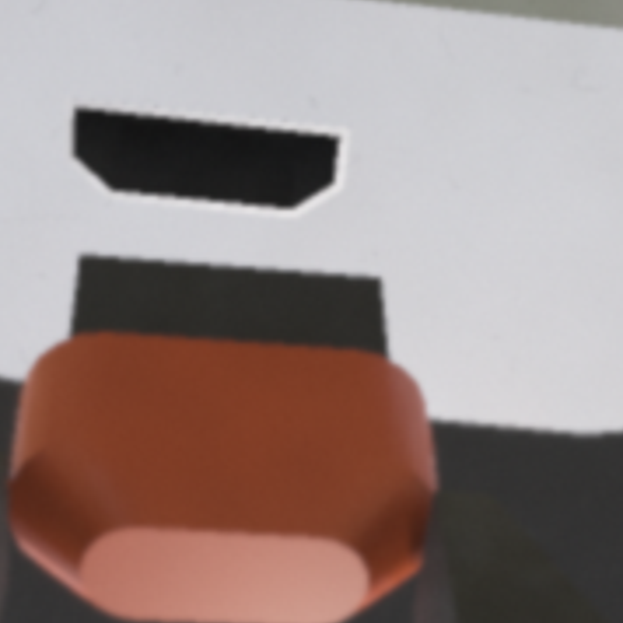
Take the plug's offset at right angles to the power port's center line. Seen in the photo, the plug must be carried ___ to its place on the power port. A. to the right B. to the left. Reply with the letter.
B

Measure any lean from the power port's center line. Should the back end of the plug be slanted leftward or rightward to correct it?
It should be slanted leftward.

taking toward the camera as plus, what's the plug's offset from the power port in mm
+3.0 mm
